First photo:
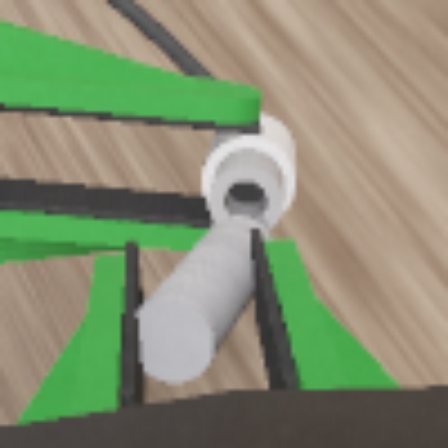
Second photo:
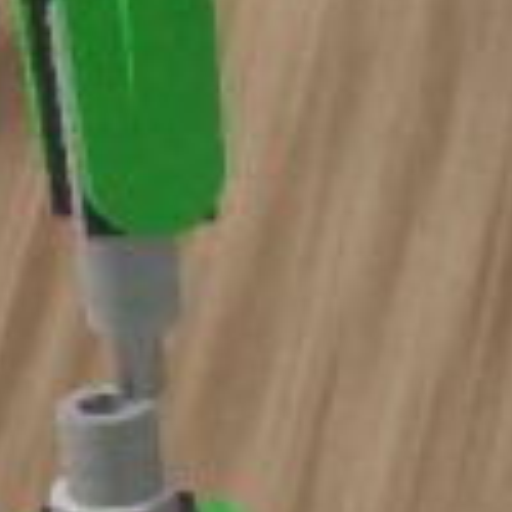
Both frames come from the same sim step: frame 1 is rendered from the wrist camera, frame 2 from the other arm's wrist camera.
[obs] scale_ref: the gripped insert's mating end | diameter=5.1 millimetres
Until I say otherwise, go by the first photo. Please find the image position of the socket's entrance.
(245, 202)

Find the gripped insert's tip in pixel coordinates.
(253, 233)

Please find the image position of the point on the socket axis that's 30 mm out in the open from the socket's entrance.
(234, 284)

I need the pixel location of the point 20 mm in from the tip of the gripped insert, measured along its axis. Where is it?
(216, 281)

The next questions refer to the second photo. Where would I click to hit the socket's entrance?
(105, 402)

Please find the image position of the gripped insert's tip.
(142, 387)

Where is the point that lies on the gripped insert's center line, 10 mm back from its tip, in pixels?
(133, 297)

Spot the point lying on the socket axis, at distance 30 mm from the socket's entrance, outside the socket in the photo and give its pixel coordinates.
(69, 97)

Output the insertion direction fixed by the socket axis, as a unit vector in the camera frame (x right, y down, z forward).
[0.13, 0.90, 0.42]

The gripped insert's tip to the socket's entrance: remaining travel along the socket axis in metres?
0.0006 m

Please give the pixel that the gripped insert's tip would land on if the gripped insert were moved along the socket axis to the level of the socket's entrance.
(143, 392)

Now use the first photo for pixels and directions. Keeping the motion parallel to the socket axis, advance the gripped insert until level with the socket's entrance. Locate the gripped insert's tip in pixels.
(253, 231)

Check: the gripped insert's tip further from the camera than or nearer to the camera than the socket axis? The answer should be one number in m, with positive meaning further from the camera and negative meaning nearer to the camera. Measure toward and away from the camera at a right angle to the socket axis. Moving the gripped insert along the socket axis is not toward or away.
0.0038

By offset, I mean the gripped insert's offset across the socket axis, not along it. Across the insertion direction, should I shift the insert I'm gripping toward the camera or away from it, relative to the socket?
I should shift it toward the camera.

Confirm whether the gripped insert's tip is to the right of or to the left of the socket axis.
right

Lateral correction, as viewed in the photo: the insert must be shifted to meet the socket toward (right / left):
Left

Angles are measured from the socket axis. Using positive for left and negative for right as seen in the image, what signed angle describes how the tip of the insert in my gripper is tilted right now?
-10°

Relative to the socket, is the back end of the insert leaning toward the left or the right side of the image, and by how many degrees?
Toward the left side, 10 degrees

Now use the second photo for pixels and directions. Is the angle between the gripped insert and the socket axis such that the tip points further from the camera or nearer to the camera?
further

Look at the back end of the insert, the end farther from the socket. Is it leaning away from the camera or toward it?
Toward it
